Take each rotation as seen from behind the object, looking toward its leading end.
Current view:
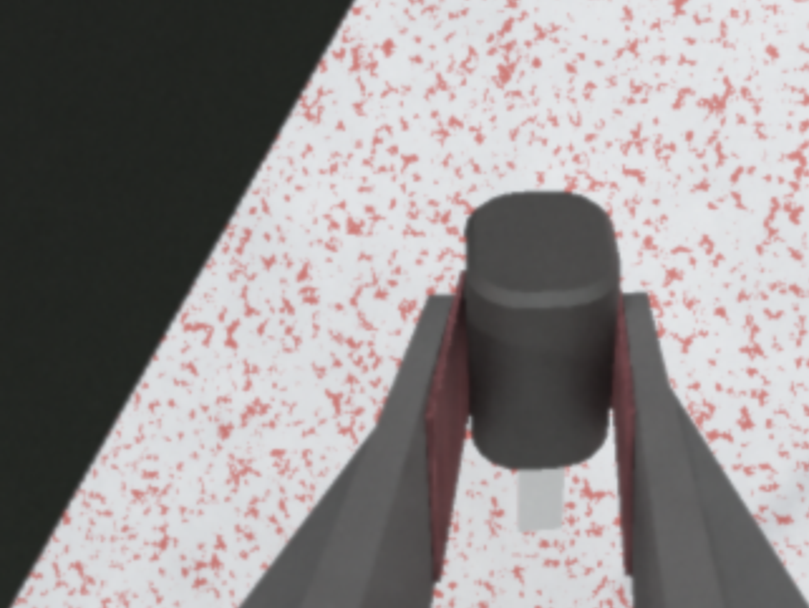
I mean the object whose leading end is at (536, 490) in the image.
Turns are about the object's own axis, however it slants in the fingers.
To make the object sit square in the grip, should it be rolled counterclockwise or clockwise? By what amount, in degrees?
Clockwise, 5 degrees
